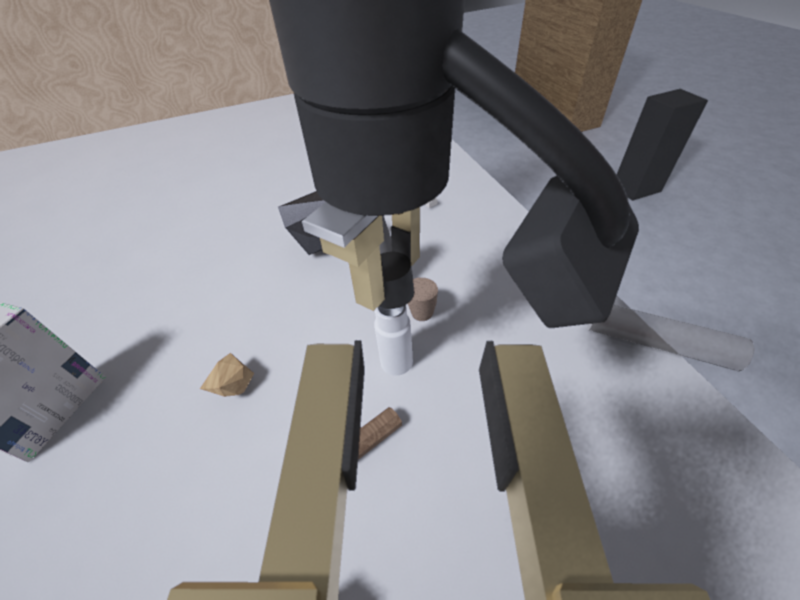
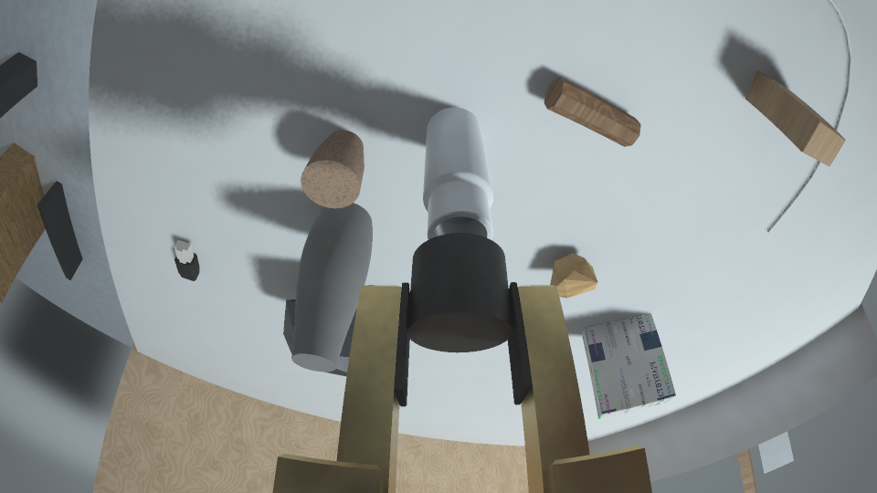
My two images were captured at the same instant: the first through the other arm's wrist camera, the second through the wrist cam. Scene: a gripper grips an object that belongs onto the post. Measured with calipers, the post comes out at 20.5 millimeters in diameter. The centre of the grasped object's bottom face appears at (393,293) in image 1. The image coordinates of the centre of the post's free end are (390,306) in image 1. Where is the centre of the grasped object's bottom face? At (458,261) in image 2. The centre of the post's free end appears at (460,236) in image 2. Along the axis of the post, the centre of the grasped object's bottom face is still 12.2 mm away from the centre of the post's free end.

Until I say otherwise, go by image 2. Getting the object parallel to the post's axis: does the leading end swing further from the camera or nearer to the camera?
Further
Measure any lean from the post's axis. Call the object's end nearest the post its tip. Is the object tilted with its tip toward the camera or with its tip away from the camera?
It's tilted 4° with its tip toward the camera.
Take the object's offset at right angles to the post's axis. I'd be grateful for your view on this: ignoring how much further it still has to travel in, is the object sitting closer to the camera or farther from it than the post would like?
closer
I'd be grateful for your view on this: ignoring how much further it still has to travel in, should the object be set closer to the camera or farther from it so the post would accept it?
farther
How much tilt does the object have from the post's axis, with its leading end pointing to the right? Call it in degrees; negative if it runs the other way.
1
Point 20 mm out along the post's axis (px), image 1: (388,284)
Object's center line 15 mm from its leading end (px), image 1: (390,275)
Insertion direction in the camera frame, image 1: [0.06, 0.67, 0.74]
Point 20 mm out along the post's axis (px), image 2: (463,289)
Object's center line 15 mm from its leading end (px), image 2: (459,309)
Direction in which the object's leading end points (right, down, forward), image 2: [0.02, -0.80, 0.60]
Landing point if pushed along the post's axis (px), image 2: (457,230)
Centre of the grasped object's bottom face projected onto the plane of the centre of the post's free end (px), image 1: (394,306)
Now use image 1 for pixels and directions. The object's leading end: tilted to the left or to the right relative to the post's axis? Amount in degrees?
Right, 3°
